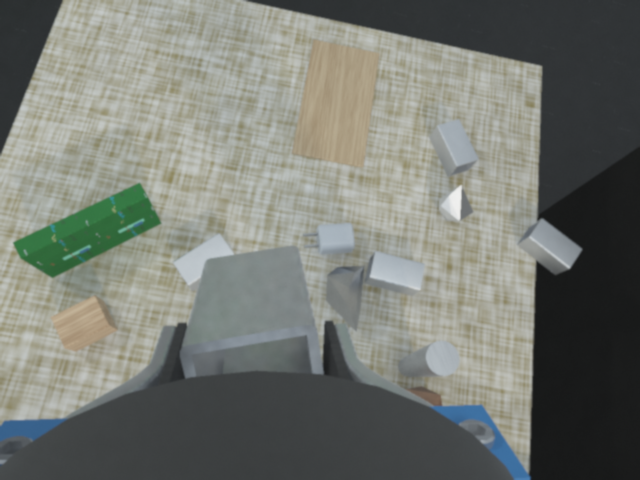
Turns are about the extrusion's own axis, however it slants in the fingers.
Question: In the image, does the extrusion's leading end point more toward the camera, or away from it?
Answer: Away

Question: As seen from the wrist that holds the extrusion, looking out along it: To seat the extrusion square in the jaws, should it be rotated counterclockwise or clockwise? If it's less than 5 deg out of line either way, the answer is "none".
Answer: Clockwise

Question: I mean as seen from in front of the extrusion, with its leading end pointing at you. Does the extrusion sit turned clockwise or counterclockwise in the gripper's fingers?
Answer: Clockwise

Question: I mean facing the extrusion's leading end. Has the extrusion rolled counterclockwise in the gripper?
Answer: No
